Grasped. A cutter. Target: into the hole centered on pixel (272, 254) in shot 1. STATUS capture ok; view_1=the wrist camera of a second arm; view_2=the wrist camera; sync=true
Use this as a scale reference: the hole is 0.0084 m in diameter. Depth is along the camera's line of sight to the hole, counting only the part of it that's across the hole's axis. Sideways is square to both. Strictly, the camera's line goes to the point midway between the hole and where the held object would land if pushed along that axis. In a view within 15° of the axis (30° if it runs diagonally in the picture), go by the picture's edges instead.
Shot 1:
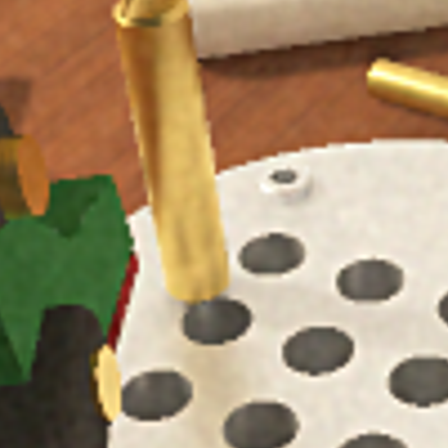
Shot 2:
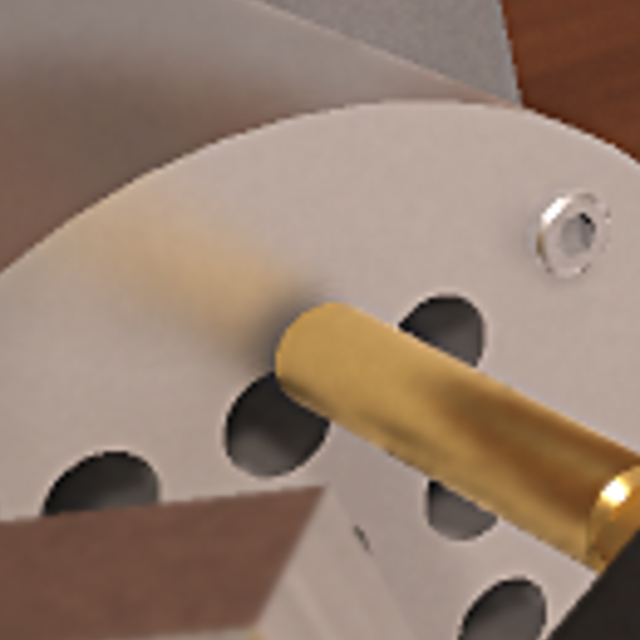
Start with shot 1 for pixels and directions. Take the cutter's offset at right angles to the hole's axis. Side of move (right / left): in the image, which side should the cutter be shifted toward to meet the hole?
Right
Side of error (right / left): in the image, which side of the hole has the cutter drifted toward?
Left
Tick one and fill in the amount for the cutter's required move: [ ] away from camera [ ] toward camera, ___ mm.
Away from camera, 5.1 mm
